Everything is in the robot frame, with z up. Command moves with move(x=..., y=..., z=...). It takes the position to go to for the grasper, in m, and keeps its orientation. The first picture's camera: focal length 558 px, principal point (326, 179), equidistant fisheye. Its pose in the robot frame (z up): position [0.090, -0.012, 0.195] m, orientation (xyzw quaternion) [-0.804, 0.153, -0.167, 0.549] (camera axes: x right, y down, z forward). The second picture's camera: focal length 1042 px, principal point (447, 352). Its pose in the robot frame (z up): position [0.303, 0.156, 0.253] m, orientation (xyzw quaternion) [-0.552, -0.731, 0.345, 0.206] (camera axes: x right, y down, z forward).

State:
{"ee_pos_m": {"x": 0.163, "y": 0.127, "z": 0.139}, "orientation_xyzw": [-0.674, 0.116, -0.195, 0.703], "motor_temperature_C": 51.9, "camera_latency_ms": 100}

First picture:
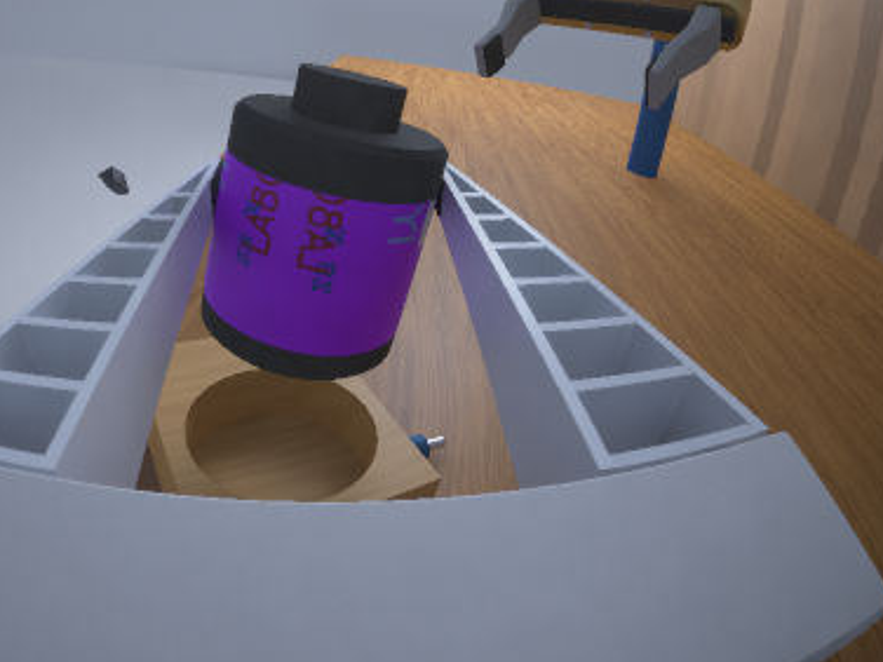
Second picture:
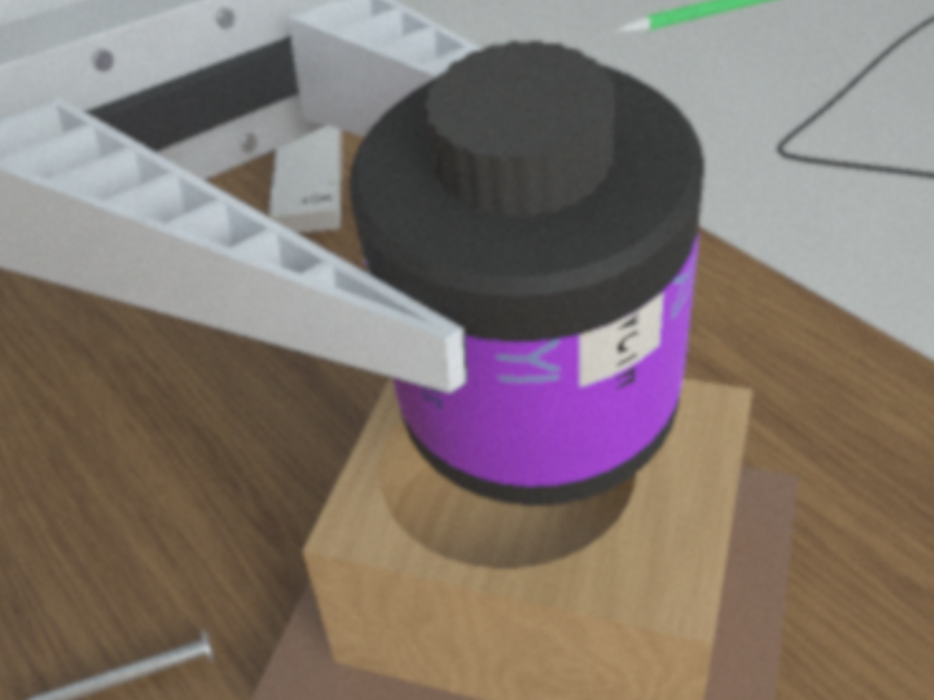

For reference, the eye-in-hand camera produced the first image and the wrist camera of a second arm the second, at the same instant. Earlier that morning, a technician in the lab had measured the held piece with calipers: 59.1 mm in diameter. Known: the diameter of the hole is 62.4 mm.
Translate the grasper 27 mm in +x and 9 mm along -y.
move(x=0.190, y=0.118, z=0.139)
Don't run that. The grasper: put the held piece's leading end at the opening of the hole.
move(x=0.156, y=0.117, z=0.106)
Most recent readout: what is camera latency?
100 ms
